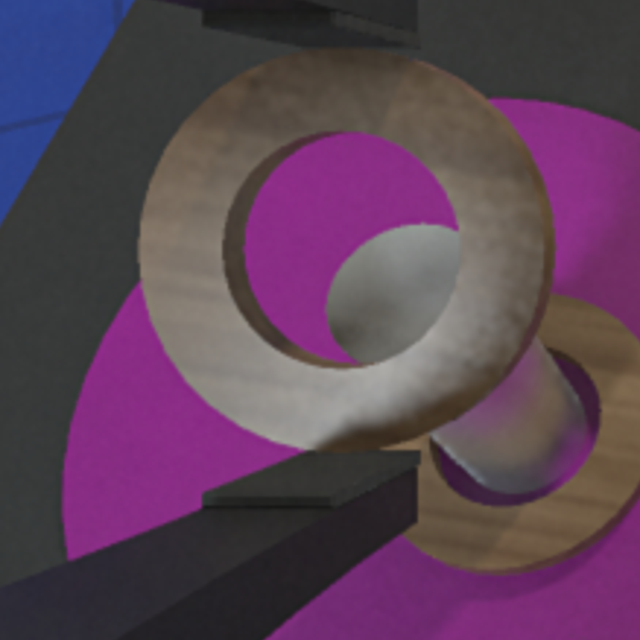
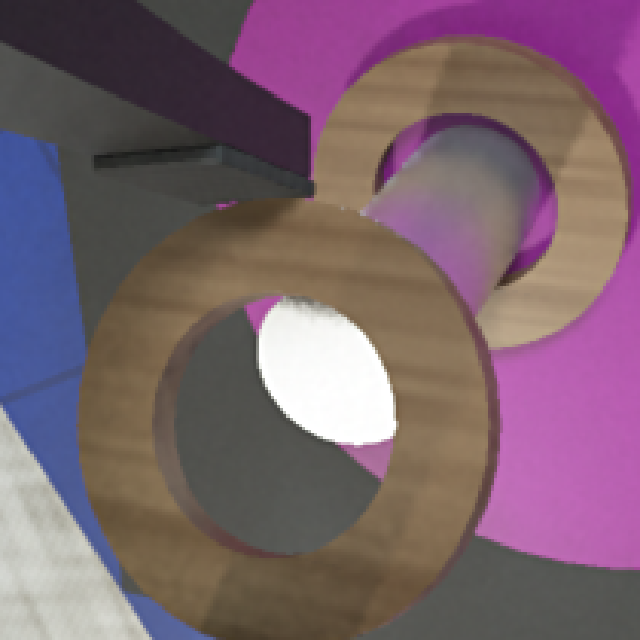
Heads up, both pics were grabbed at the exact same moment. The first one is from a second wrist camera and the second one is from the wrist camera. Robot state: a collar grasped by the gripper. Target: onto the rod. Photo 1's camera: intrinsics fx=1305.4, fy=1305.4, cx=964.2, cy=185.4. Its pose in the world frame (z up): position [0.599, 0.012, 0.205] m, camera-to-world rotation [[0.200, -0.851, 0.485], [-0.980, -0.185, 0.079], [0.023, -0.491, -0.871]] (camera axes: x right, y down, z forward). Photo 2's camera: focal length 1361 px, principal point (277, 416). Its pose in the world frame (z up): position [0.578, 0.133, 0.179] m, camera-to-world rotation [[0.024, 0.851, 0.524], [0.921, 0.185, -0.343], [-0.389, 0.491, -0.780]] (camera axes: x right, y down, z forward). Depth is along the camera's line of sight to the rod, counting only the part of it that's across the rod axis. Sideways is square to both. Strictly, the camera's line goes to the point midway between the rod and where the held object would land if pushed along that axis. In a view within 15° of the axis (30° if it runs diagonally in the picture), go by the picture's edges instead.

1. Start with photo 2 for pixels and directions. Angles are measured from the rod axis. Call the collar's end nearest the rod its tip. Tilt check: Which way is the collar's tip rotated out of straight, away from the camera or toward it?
The tip is rotated 23° away from the camera.

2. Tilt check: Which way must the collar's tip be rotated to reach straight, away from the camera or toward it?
The tip must be rotated 23° toward the camera.

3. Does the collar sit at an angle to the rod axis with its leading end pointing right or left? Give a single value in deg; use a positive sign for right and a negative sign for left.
19

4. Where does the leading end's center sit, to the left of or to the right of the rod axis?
left

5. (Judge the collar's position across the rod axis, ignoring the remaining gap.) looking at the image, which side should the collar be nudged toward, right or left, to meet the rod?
right

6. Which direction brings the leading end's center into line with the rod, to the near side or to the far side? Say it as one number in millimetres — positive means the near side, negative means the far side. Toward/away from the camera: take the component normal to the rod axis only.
-0.8

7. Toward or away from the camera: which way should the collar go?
Away from the camera
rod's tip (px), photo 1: (408, 294)
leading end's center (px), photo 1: (360, 248)
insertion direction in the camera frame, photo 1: [-0.02, 0.49, 0.87]
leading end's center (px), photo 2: (287, 424)
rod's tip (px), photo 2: (339, 366)
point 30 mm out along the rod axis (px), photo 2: (222, 519)
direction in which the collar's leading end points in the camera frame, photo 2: [0.42, 0.00, 0.91]
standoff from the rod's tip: 14.4 mm
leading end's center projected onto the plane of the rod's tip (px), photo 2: (338, 357)
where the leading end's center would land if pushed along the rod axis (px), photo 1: (405, 301)

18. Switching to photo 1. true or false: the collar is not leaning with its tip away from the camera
false

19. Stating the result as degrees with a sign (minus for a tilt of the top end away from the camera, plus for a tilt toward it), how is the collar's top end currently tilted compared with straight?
+21°
